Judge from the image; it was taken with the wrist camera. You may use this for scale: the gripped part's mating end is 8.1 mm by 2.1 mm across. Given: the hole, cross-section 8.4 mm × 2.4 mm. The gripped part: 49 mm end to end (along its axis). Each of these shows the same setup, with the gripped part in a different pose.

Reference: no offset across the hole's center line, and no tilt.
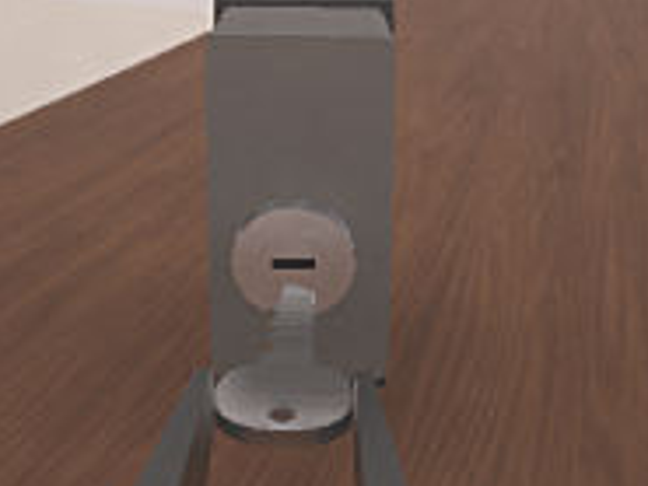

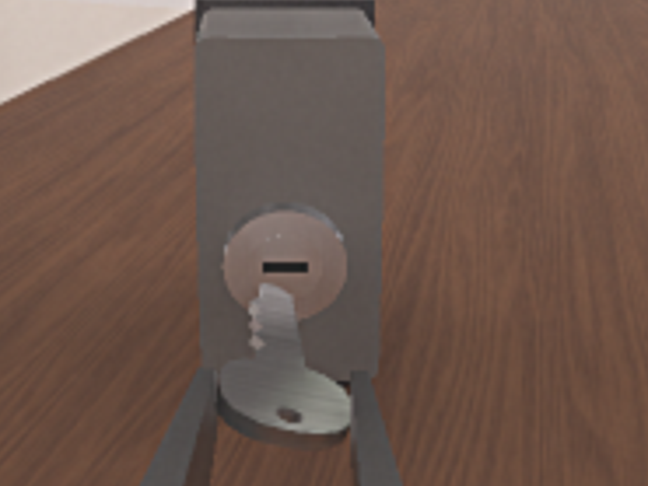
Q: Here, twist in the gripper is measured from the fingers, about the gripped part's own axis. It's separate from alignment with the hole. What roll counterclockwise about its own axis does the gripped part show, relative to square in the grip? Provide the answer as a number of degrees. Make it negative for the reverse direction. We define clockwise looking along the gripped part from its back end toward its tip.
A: -15
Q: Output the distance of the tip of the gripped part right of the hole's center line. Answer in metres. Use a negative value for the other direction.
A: -0.0036
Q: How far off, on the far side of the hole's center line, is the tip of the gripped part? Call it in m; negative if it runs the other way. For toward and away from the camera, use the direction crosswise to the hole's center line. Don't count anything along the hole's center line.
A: -0.0007
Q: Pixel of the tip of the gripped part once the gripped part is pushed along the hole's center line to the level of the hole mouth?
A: x=266, y=265

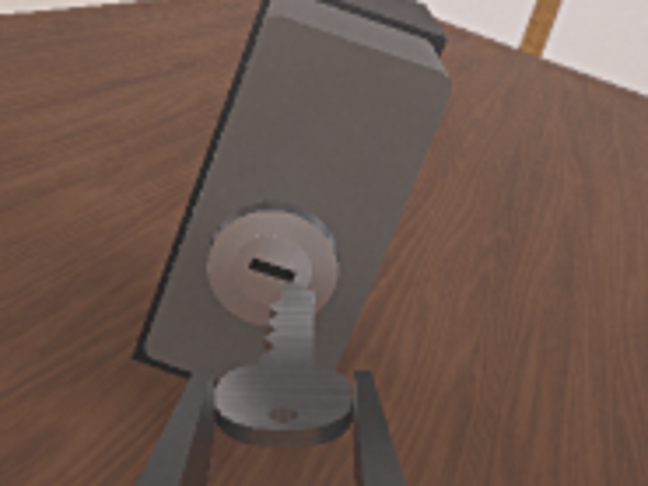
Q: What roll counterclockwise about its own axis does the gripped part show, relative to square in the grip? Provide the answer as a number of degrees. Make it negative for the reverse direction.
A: 0
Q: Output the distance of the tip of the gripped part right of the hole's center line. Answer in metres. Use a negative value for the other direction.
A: 0.0038
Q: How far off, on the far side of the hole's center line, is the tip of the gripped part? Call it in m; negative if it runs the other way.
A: 0.0030
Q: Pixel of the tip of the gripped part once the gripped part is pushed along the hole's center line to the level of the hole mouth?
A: x=291, y=287

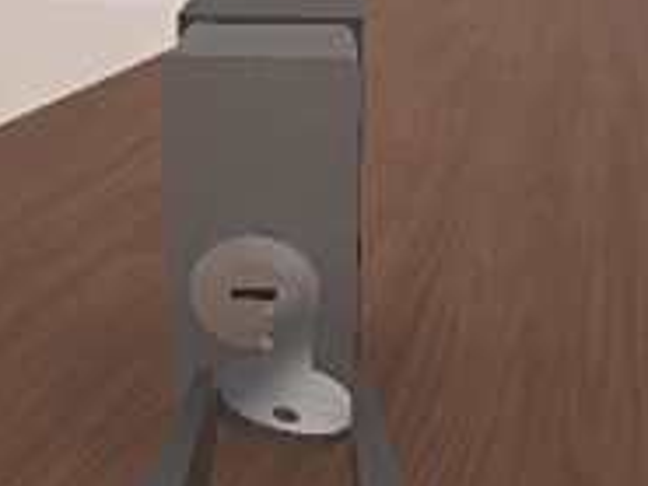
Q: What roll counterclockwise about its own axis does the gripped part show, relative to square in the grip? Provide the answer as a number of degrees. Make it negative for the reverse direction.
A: -15
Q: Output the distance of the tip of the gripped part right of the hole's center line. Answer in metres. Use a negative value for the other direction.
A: 0.0058
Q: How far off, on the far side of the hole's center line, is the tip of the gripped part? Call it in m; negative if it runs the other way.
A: -0.0026
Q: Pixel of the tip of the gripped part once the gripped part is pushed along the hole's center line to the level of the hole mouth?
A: x=287, y=285
